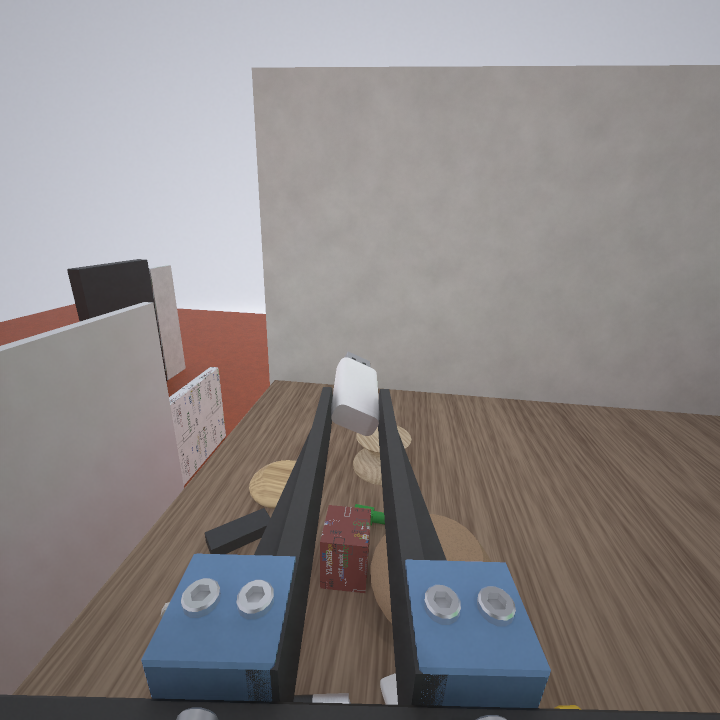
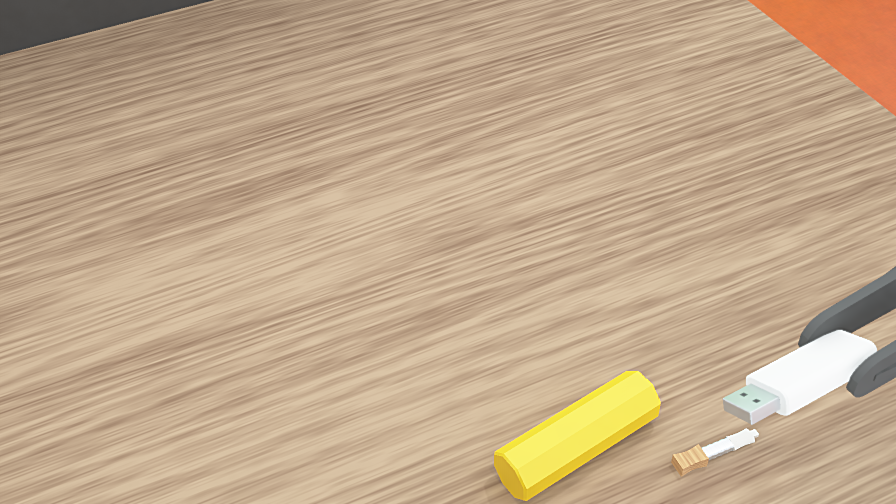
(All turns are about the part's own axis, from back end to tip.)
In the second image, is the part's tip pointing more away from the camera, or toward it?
toward

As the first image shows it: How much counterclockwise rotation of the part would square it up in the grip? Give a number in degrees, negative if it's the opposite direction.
24.7

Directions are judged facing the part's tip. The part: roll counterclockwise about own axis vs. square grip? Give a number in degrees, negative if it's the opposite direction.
24.7
